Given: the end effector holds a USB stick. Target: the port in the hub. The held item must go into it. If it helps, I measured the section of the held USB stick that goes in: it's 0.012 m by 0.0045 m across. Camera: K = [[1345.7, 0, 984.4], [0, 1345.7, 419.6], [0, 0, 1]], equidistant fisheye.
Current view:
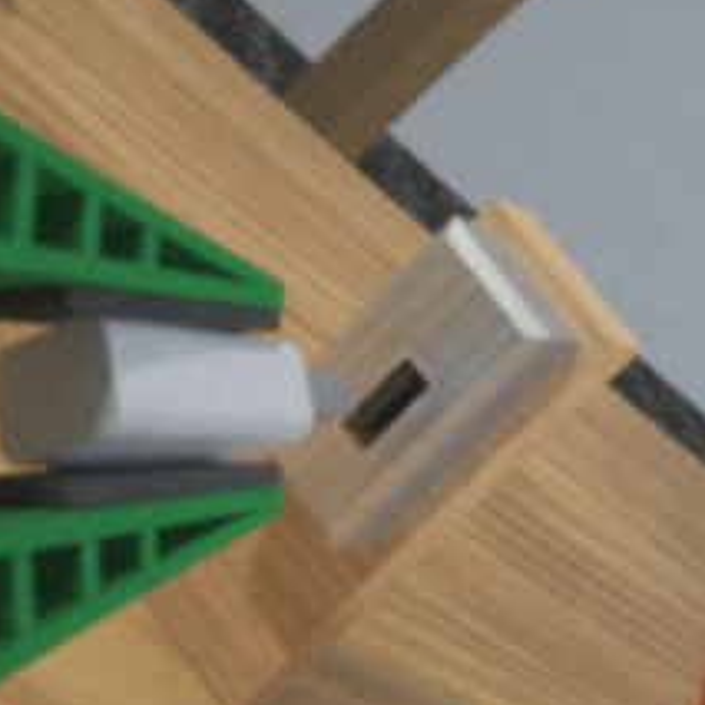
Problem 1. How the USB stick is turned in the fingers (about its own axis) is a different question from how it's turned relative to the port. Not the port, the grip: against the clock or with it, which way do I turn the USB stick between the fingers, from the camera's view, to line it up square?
with
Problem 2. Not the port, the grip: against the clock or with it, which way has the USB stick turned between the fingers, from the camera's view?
against
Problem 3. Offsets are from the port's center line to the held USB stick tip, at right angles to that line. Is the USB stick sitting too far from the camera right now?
Yes
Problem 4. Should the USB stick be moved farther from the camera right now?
No
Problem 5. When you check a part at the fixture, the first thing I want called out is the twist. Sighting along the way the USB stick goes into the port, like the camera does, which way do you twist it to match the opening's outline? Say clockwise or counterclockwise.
counterclockwise
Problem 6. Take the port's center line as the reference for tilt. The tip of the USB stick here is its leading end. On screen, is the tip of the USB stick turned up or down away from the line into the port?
down
